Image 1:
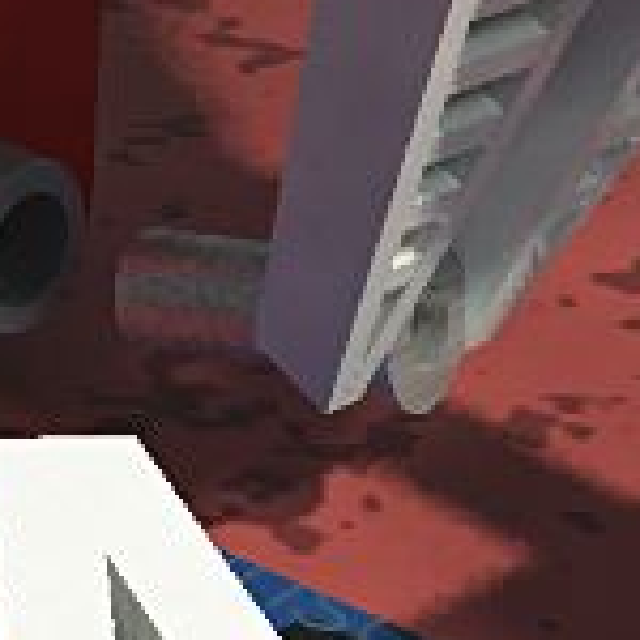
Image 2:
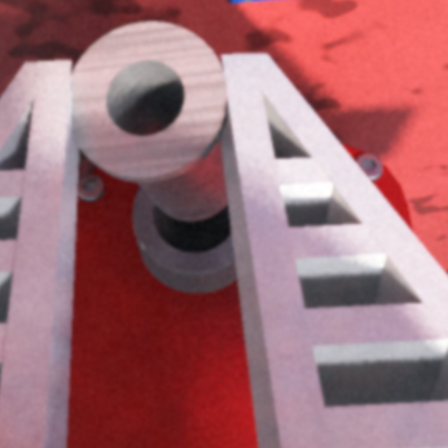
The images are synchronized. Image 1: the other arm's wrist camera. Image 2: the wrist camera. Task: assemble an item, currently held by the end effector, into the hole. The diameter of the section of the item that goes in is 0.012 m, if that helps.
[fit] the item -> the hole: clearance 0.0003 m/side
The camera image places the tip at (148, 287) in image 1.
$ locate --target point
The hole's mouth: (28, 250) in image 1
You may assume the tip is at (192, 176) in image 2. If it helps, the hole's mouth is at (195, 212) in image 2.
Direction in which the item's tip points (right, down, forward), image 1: [-0.82, -0.20, 0.53]
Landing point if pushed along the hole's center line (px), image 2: (197, 219)
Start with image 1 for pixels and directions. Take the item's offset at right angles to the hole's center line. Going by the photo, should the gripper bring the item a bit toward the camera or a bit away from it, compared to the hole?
A bit away from the camera, 0.8 mm.
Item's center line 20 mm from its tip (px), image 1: (322, 313)
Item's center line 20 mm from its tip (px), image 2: (165, 131)
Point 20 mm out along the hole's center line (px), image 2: (188, 155)
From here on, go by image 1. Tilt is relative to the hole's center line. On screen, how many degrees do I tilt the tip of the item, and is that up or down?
10.8°, up
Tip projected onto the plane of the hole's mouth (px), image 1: (27, 240)
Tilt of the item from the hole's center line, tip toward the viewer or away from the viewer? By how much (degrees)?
1.3 deg toward
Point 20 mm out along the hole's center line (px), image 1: (179, 309)
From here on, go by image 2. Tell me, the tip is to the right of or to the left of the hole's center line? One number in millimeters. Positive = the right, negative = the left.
+0.2
